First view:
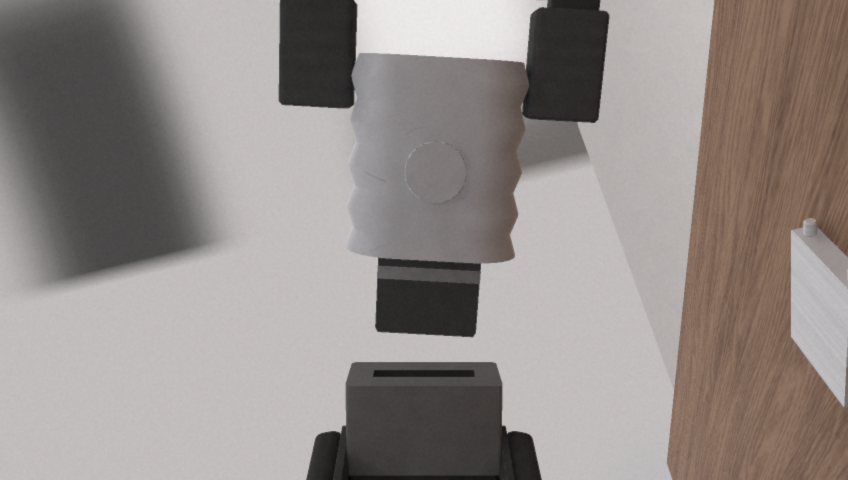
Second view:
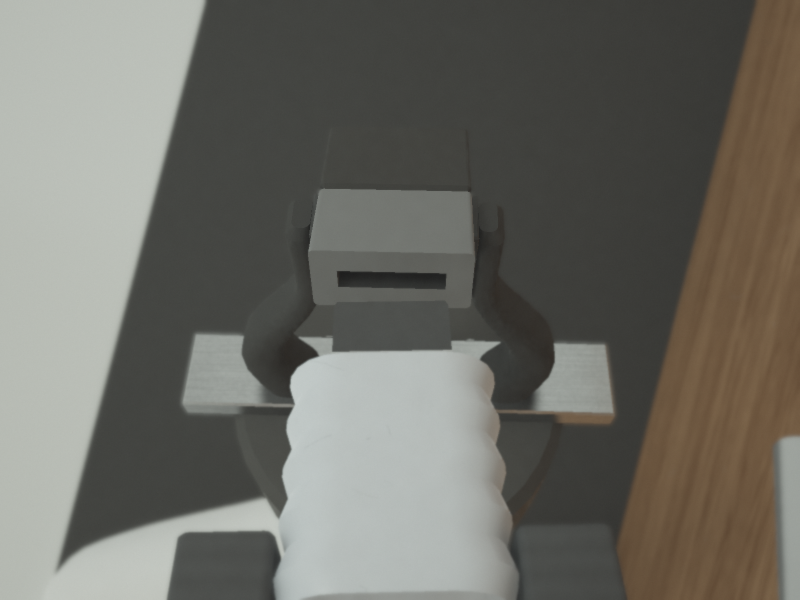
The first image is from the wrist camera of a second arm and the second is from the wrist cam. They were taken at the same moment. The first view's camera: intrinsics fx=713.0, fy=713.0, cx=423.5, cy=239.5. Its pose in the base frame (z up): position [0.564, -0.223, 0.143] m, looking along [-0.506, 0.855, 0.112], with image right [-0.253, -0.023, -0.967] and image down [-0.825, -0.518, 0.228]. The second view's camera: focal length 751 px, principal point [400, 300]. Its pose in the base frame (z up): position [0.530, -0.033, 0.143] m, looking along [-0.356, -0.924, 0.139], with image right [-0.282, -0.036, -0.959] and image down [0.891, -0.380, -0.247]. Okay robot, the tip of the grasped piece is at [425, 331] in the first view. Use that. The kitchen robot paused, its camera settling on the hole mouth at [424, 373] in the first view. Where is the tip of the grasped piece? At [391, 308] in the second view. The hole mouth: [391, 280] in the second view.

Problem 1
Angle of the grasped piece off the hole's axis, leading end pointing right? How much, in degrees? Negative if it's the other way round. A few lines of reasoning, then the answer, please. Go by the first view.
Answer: Leading end at [425, 331]
30 mm back along its center line: [436, 144]
If it were straight, that would be at [425, 143]
The difference has a component of 11.0 px right
At about 6.53 px/mm, that's 11.0 / 6.53 = 1.7 mm
Its back end leans asin(1.7 / 30) = 3° that way, so its leading end points left
Answer: -3

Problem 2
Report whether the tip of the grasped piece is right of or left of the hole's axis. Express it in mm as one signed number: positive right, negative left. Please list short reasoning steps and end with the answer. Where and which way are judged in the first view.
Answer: Leading end at [425, 331], hole at [424, 373]
Gap along the axis ≈ 6.7 mm
Pushed straight in, it lands at [425, 371]
Its miss has a component of 1.3 px right
Scale that way ≈ 6.18 px/mm
Offset = 1.3 / 6.18 = 0.2 mm
Answer: 0.2

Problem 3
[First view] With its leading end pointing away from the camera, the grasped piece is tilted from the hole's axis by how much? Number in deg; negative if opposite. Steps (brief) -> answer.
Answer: If it were straight, the grasped piece would be seen about 74° from end-on
It's seen about 70° from end-on
Its back end leans 74 - 70 = 4° toward the camera, so its leading end points away from the camera
Answer: 4

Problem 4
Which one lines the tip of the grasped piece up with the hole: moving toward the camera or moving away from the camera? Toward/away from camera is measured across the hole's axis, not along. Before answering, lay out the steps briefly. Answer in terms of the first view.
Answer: The first view: leading end at [425, 331], hole at [424, 373]
The second view: leading end at [391, 308], hole at [391, 280]
Let g be the gap along the axis, d the offset away from the first view's camera, and s the offset to the right in the first view
s ≈ 0.2 mm
In the first view it looks 6.6 mm out along the axis: 0.94 g + 0.34 d = 6.6
In the second view it looks 4.0 mm out along the axis: 0.7 g - 0.72 d - 0.04 s = 4.0
Solving: g = 6.7 mm, d = 0.9 mm
Answer: Toward
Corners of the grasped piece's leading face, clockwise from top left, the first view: [378, 326], [472, 331], [473, 337], [377, 332]
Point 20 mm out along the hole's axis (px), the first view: [424, 251]
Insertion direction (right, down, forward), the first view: [0.00, 0.99, 0.16]
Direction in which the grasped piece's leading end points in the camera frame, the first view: [-0.06, 0.98, 0.21]
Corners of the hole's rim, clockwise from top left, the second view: [336, 270], [446, 273], [445, 289], [338, 286]
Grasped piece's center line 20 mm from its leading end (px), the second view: [393, 429]
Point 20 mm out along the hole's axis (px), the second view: [385, 386]
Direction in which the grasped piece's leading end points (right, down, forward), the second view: [-0.02, -0.75, 0.66]
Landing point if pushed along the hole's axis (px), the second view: [393, 275]

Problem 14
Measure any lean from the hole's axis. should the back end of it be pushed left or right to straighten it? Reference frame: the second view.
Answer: left

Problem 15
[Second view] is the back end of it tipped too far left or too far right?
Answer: right
